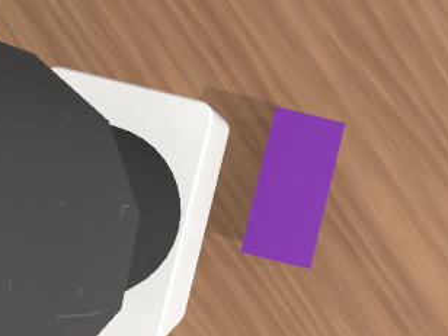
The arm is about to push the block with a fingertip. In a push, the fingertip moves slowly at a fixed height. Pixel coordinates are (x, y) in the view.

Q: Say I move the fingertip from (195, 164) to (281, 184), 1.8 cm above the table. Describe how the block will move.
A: It slides along with almost no turn.
